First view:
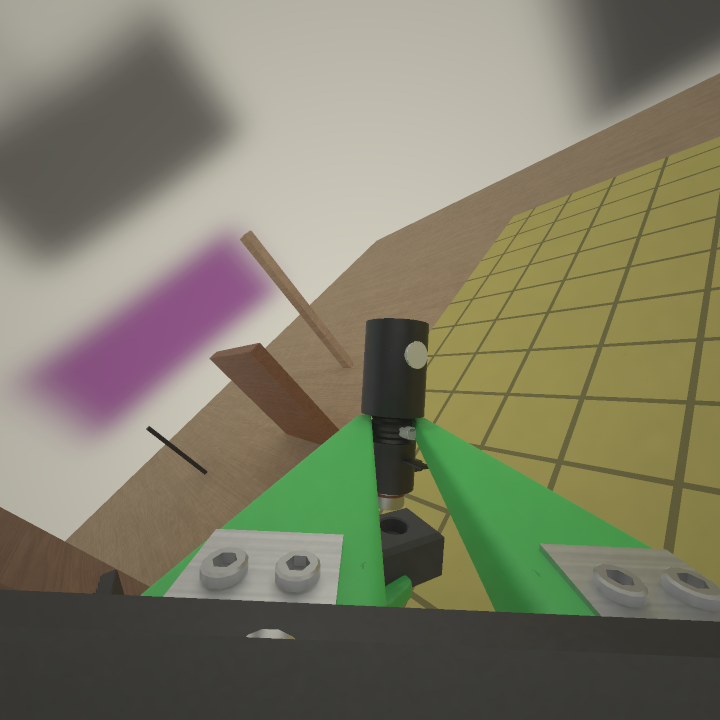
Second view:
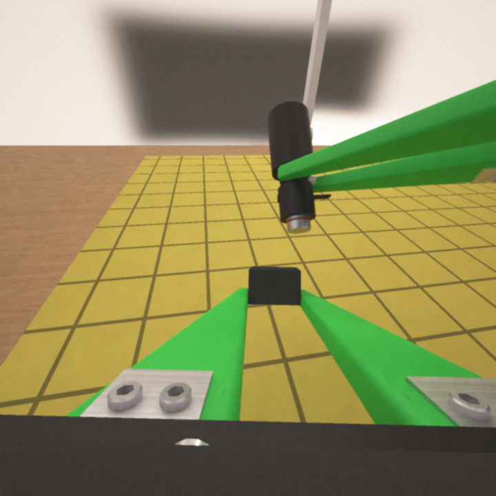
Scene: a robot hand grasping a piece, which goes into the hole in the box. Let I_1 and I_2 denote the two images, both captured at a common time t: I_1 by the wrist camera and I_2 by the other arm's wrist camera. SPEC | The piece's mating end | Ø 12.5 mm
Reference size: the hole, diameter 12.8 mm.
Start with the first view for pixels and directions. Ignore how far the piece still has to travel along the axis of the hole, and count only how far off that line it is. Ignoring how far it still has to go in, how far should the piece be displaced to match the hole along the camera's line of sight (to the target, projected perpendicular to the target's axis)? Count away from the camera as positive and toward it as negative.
+19.7 mm
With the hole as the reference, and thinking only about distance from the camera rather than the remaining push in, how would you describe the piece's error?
Closer to the camera than the target
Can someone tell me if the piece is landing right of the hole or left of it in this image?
It's landing left of it.
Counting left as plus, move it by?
-3.0 mm
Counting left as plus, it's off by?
3.0 mm
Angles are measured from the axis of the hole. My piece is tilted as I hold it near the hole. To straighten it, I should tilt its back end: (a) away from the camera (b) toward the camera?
b
